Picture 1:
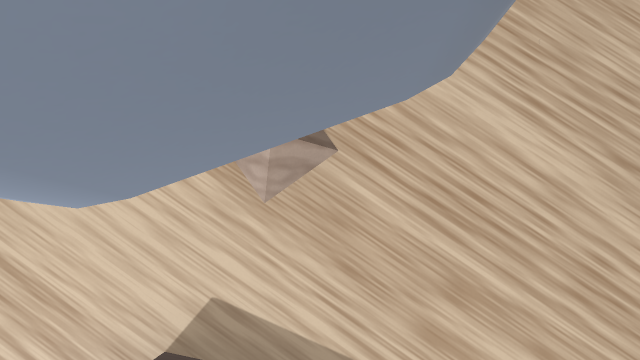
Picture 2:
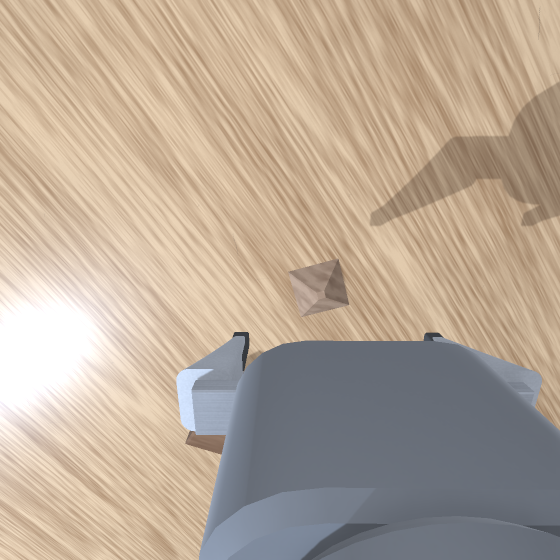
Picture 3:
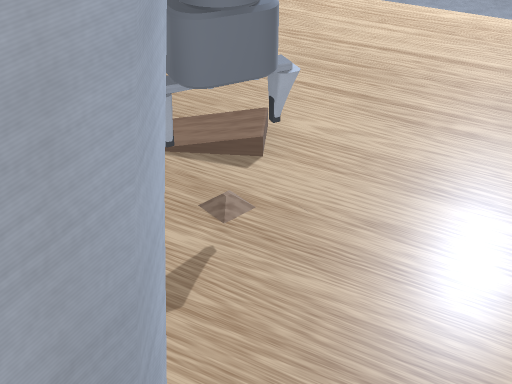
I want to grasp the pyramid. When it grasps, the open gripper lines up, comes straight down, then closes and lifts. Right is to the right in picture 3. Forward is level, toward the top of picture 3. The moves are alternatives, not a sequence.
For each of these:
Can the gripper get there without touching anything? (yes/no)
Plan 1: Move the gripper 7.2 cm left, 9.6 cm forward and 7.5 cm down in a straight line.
no
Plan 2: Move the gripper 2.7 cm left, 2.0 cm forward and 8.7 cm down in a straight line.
no
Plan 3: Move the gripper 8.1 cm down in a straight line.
no
